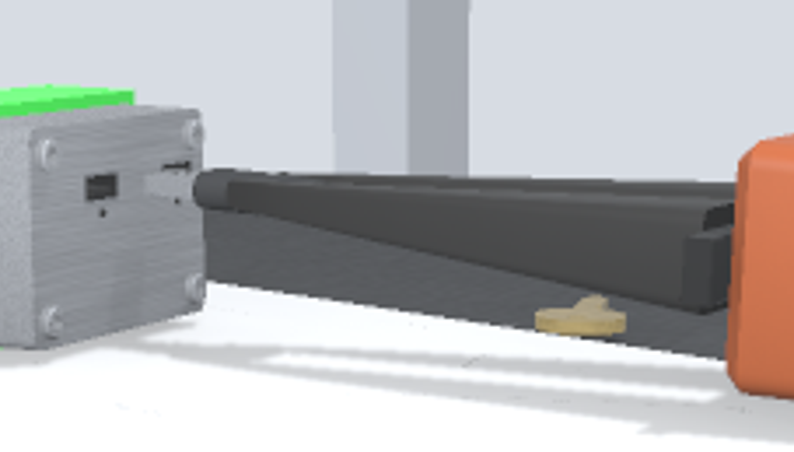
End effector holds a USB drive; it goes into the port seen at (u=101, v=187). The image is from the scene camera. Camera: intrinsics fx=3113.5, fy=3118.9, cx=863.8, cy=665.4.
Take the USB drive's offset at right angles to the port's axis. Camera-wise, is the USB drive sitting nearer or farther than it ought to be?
farther
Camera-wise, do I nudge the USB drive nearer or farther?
nearer
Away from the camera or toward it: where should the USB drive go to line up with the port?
Toward it
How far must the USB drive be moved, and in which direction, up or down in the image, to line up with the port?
2.0 mm down
